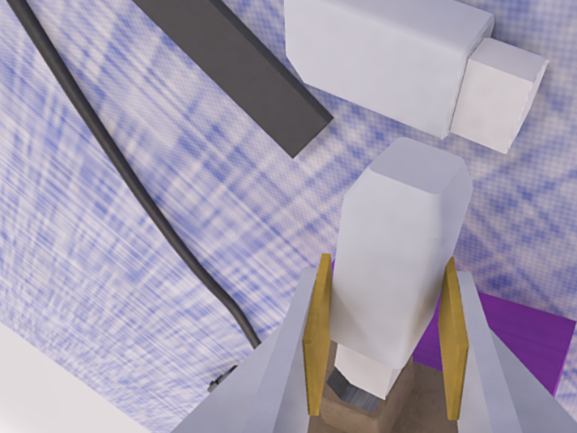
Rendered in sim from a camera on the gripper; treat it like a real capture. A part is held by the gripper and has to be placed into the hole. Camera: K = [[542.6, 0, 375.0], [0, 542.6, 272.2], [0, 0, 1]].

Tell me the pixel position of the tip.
[372, 361]
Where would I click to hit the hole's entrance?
[363, 372]
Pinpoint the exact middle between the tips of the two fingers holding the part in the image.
[386, 289]
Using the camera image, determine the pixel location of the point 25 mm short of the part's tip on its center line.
[390, 285]
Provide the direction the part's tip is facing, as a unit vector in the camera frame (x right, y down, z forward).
[-0.15, 0.74, 0.65]
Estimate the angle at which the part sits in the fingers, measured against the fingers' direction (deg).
82.0
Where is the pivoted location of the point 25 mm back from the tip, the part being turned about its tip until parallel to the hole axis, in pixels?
[359, 295]
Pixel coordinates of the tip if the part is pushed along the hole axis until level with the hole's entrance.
[375, 374]
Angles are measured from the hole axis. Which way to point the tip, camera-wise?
Away from the camera.
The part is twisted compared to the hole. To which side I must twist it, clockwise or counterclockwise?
Clockwise
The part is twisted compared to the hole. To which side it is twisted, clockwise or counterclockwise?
Counterclockwise
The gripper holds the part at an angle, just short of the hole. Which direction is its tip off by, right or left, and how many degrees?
Left, 15.5 degrees
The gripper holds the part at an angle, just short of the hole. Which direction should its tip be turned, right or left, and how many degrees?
Right, 15.5 degrees
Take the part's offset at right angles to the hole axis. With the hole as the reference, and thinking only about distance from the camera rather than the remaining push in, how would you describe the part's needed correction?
Further from the camera
